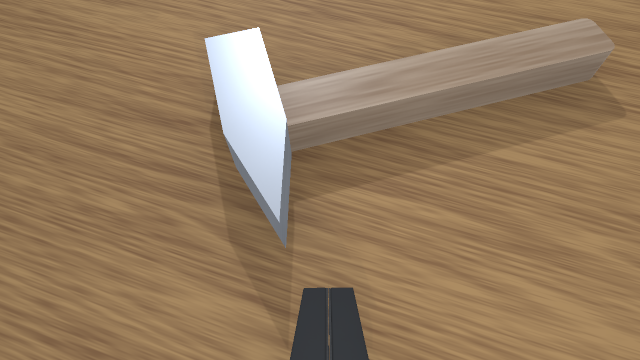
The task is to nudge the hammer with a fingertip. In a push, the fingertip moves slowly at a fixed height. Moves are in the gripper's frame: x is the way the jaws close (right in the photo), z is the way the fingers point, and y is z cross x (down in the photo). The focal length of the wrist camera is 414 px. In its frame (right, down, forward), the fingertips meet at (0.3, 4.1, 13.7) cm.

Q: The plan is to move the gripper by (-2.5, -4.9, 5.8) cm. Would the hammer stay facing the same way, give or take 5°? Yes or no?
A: No

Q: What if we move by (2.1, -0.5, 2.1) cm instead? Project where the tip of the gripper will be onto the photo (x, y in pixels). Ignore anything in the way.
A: (384, 257)

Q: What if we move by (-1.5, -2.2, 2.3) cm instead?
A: (286, 213)
